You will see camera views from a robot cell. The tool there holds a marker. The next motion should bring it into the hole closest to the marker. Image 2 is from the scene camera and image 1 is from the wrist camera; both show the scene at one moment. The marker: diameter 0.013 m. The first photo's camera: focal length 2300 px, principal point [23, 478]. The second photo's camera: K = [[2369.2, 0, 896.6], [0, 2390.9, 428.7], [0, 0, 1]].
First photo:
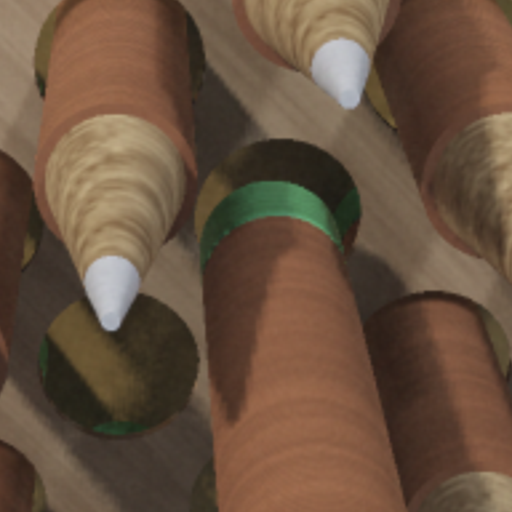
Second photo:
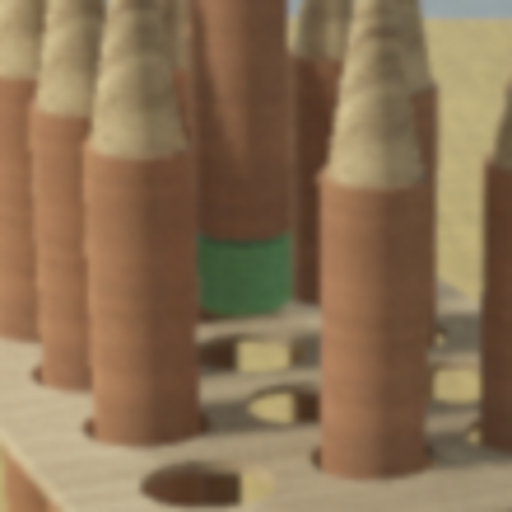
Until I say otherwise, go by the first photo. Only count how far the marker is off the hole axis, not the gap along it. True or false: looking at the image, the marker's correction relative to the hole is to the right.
True
